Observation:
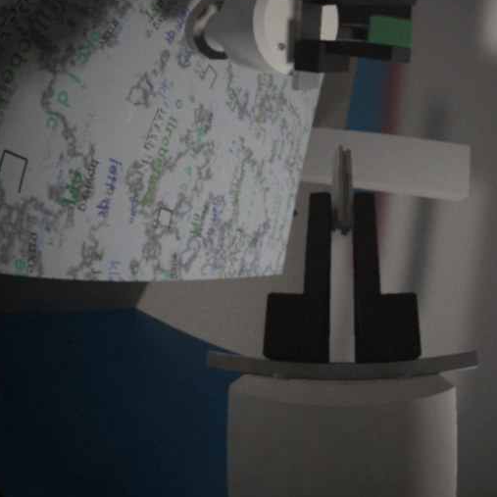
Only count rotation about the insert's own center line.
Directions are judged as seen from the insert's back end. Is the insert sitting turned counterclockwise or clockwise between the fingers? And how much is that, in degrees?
Clockwise, 28°
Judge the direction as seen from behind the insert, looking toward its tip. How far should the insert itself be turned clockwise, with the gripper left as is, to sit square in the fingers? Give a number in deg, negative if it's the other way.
-28
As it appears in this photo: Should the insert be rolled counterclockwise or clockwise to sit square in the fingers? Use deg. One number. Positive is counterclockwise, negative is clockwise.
28
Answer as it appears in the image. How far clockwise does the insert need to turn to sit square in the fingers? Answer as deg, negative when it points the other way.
-28
